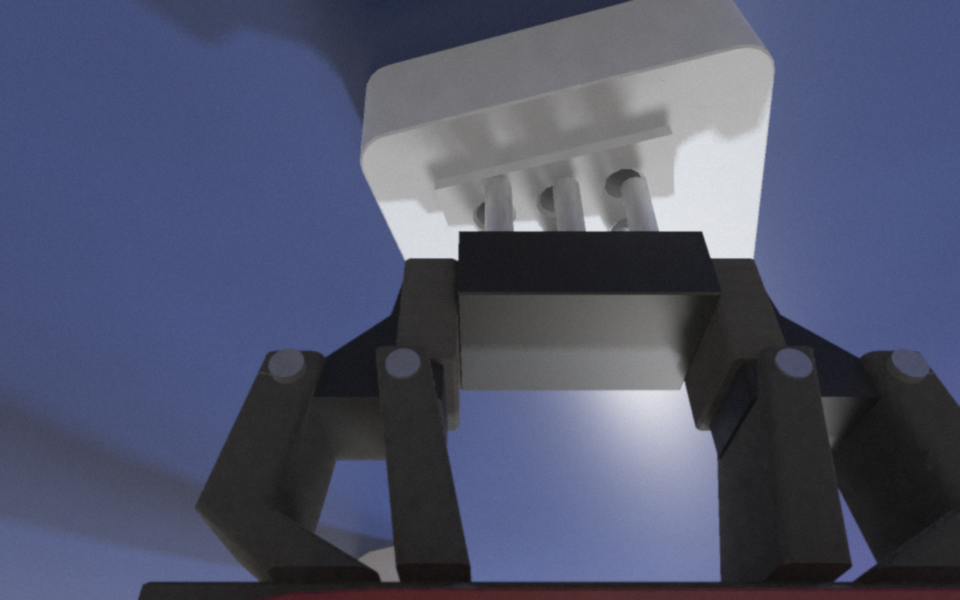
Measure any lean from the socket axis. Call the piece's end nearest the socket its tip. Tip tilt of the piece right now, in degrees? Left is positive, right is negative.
-4°
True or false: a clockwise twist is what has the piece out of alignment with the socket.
True
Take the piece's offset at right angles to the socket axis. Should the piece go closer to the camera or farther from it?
Farther
